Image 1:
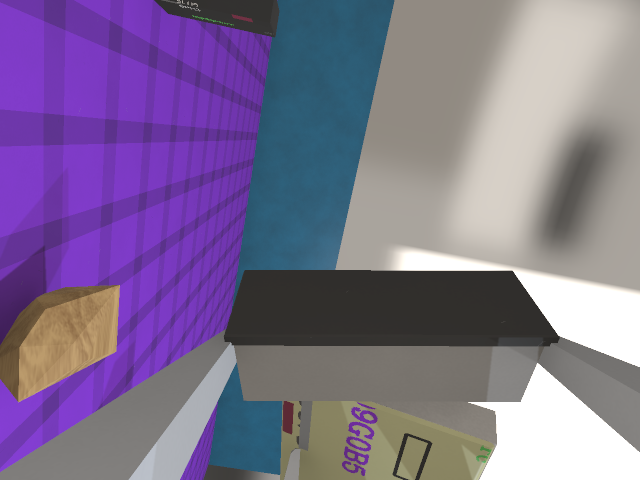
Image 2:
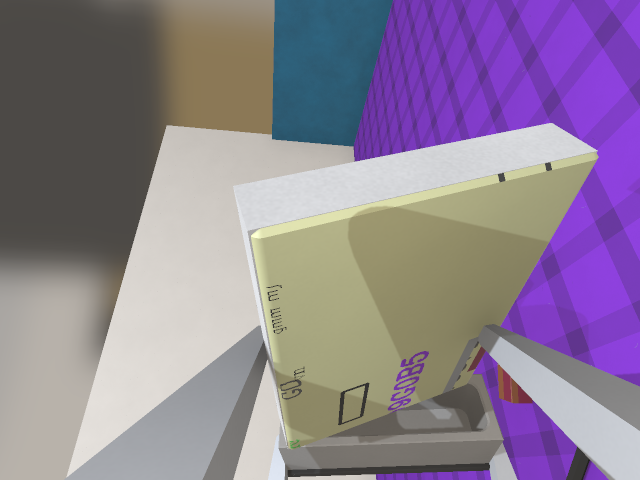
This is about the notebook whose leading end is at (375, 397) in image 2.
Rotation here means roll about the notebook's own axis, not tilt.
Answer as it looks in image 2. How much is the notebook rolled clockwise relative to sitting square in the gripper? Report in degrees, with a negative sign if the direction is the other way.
-19

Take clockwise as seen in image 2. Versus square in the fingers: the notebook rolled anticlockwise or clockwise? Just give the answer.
anticlockwise

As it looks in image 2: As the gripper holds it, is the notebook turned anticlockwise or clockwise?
anticlockwise
